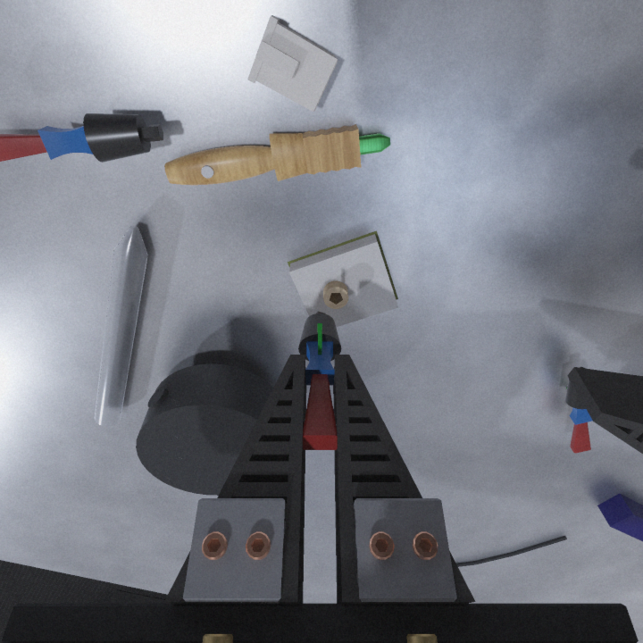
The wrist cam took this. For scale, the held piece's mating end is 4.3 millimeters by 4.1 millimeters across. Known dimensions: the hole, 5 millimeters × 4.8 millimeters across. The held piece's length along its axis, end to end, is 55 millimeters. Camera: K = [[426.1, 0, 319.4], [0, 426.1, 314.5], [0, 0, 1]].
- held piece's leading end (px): (319, 316)
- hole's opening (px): (336, 298)
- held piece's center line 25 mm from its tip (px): (319, 362)
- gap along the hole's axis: 10.9 mm
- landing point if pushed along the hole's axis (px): (319, 300)
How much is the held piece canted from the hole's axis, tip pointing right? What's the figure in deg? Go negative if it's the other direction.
0
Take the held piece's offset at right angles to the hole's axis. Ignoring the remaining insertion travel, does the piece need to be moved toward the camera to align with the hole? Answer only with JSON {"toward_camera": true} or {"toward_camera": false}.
{"toward_camera": true}
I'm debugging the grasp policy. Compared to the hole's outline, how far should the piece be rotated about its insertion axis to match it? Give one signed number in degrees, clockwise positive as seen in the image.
-20°
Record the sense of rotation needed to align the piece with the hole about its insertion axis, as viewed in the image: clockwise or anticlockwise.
anticlockwise
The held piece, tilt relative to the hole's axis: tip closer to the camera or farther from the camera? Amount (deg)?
1° closer
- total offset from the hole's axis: 5.9 mm
